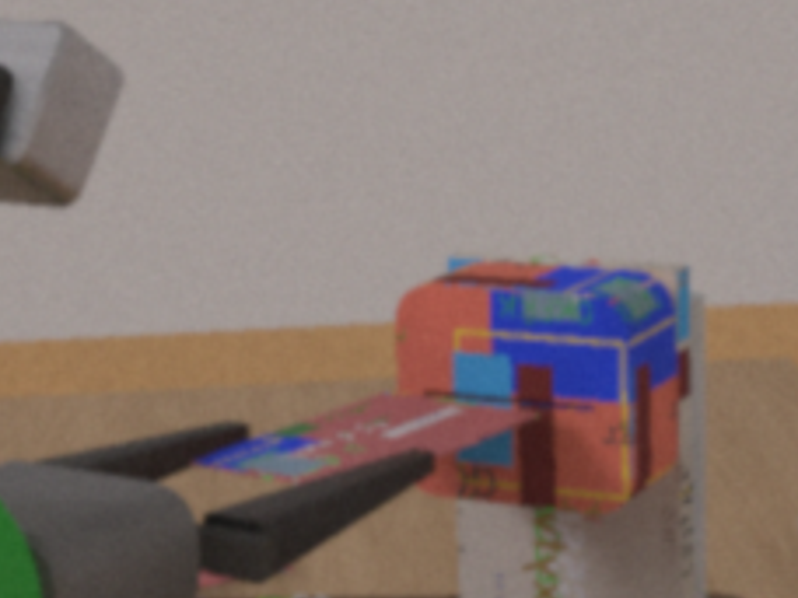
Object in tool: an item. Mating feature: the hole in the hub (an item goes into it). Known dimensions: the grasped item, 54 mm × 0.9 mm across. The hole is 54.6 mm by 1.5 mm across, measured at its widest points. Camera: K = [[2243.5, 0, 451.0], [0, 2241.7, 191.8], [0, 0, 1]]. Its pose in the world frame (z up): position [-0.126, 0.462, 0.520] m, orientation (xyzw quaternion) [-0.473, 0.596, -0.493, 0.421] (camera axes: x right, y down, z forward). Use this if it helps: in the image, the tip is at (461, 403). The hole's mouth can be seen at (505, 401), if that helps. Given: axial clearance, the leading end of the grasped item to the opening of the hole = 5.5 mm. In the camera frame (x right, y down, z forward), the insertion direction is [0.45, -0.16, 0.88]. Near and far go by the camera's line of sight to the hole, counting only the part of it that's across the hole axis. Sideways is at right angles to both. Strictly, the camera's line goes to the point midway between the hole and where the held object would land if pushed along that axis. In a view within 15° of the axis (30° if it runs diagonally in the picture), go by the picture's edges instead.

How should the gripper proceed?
Swing the item's tail end 4° down in the image and 7° towards the camera, pivoting on its tip. Shift the item 6 mm down in the image and 10 mm towards the camera. Then push it straight in.
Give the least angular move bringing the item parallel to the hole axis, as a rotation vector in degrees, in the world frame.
[0, 0, 9]
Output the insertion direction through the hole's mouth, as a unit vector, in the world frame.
[0.78, -0.62, 0.00]
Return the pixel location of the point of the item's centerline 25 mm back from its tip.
(409, 423)
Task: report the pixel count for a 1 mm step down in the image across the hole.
3.5
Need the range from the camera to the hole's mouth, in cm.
64.8 cm
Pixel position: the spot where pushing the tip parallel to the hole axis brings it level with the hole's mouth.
(470, 398)
